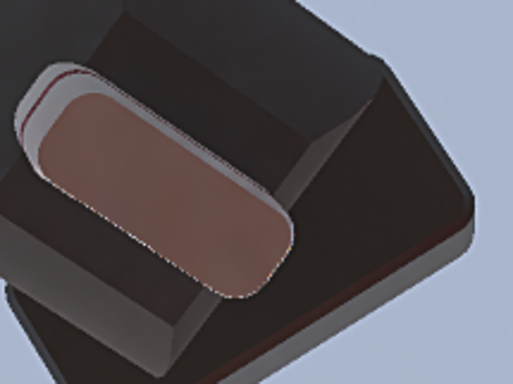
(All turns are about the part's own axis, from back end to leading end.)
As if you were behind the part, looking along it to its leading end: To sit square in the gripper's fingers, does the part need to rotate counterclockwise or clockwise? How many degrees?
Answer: 22° counterclockwise
